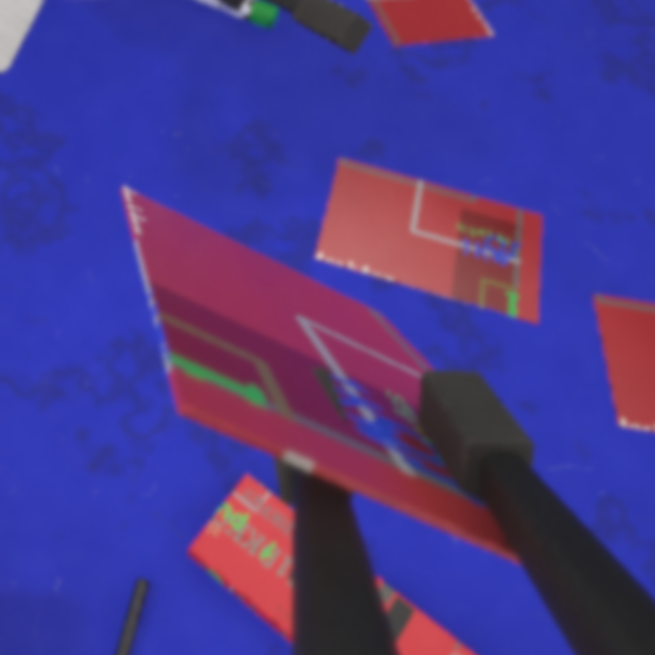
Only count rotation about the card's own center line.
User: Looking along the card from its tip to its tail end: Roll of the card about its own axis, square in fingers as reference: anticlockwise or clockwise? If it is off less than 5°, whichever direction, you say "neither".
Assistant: Anticlockwise
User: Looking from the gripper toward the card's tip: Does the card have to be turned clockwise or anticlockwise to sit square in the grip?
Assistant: Anticlockwise
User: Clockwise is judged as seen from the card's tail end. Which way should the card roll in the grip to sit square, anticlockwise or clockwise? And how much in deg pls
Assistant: Anticlockwise, 27.0°
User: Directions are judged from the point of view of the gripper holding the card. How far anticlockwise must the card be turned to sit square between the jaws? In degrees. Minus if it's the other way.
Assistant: 27.0
